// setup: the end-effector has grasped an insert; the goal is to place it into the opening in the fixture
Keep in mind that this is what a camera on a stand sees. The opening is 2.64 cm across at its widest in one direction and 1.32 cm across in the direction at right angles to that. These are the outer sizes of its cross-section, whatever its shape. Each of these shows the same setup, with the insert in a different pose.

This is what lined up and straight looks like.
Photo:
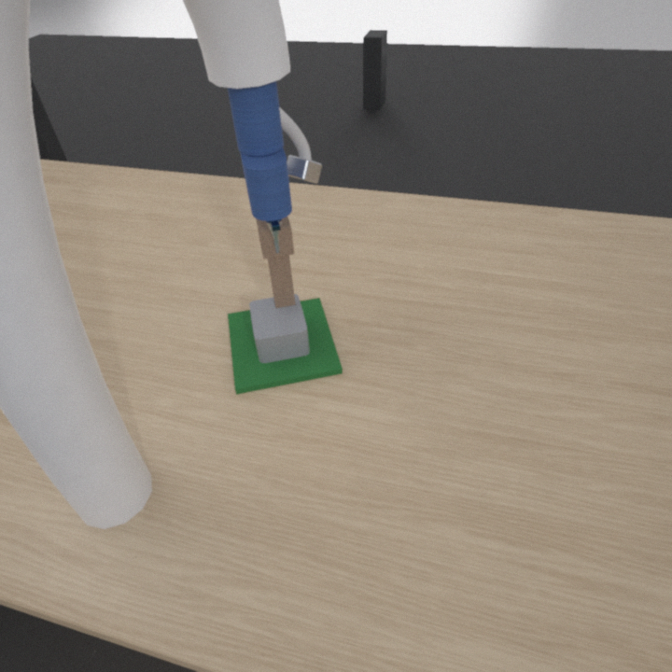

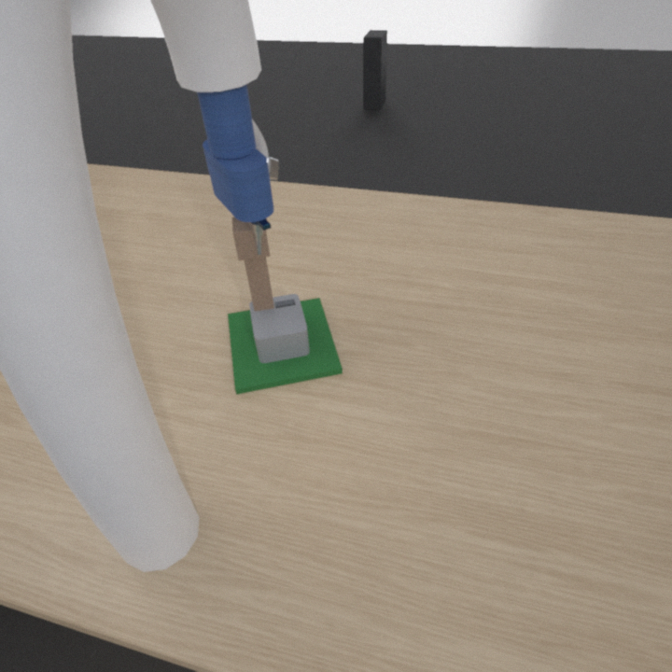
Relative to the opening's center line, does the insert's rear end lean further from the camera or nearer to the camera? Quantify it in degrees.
Further, 2°
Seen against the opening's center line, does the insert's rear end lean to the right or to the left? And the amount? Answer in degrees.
0°
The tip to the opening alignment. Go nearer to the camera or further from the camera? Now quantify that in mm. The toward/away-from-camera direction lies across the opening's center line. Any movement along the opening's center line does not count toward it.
Further, 1 mm

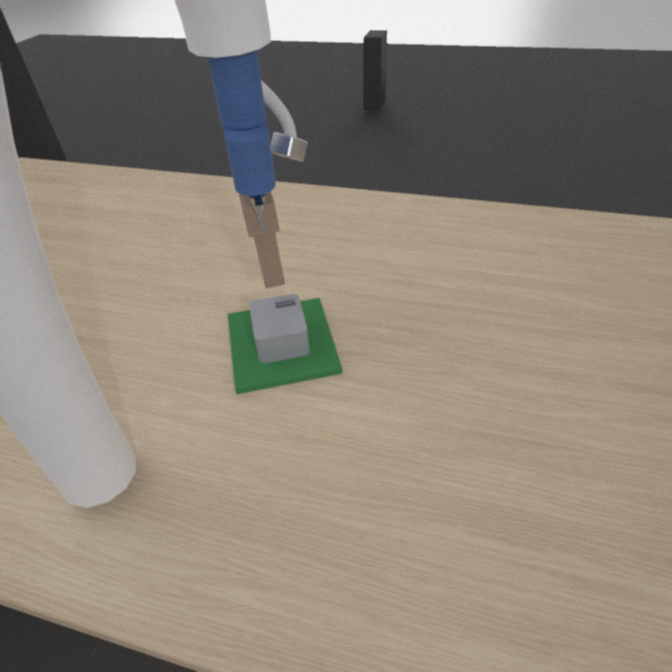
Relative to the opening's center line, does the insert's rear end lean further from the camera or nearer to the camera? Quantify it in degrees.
0°
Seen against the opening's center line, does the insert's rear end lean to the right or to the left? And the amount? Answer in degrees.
Left, 2°
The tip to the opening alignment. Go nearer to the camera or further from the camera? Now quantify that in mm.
Nearer, 17 mm

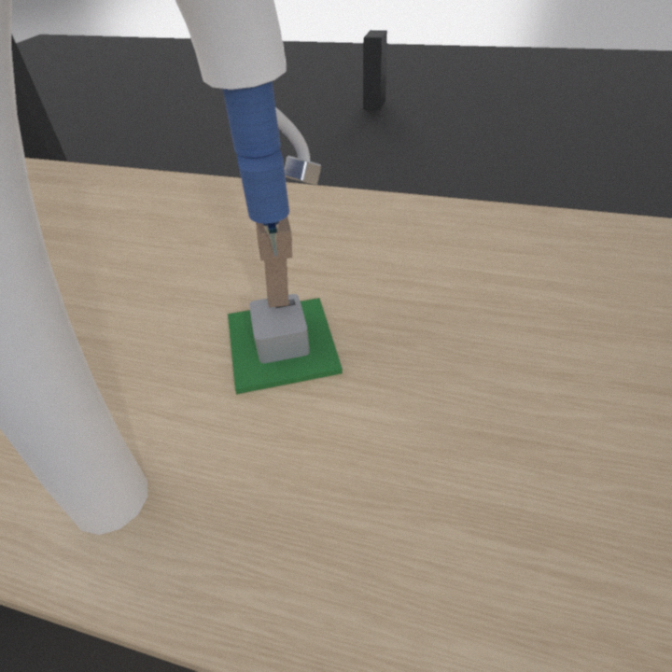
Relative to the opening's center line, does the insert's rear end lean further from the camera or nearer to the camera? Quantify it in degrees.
Nearer, 4°
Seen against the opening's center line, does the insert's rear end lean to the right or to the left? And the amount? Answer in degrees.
Right, 4°
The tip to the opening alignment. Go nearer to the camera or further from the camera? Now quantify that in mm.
Further, 1 mm

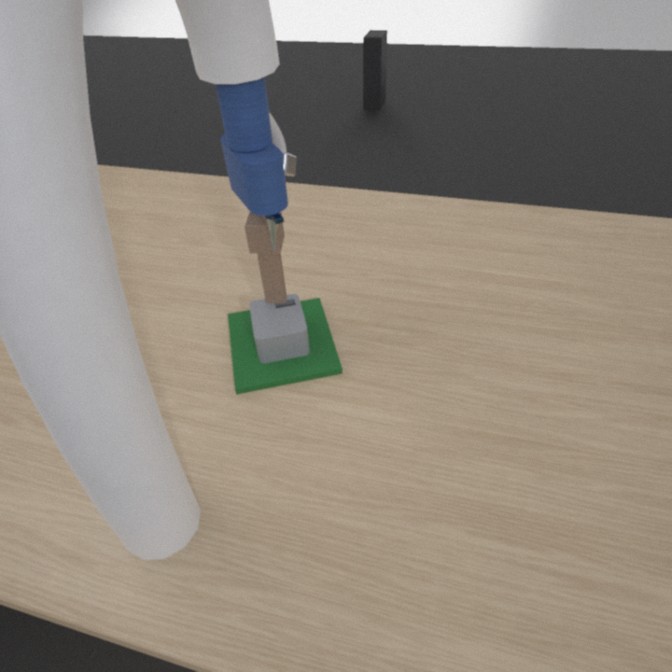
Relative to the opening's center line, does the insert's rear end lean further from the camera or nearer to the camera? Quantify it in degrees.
0°
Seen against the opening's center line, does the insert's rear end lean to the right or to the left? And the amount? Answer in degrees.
0°
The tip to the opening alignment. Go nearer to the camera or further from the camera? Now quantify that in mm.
Nearer, 6 mm
